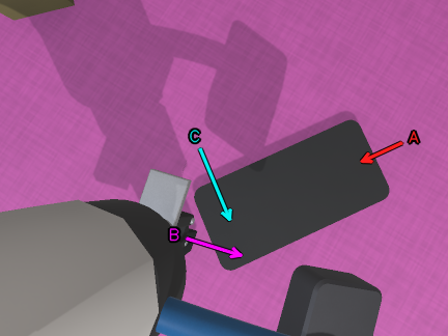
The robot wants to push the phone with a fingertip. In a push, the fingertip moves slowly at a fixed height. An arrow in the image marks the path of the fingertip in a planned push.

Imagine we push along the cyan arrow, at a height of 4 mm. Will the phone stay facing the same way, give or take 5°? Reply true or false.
false
